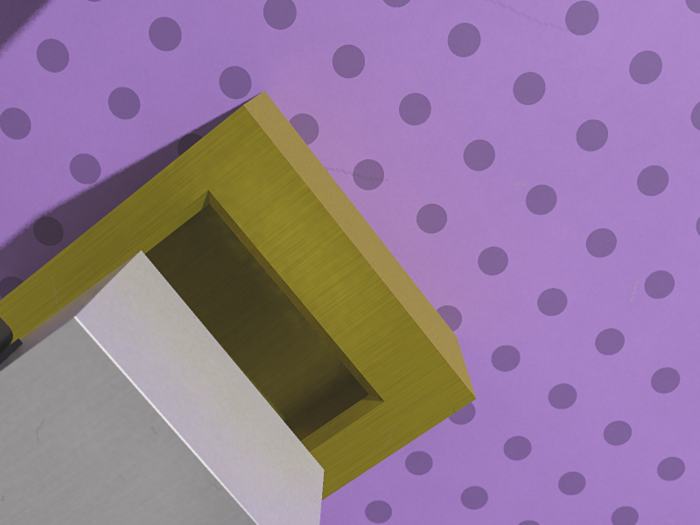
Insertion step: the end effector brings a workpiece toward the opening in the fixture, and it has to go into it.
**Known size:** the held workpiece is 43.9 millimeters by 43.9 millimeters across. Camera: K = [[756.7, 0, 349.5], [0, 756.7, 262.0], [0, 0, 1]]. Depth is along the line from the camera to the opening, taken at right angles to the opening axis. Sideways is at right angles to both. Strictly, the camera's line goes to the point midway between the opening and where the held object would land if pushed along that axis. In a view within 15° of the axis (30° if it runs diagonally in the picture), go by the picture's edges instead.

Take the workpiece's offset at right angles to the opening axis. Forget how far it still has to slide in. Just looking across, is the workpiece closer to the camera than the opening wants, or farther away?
farther away

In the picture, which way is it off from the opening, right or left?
left

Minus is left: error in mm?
-5.2 mm

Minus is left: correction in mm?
5.2 mm

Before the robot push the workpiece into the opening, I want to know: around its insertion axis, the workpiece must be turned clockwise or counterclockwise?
Counterclockwise

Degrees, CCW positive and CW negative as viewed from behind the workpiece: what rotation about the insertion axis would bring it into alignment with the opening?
2°
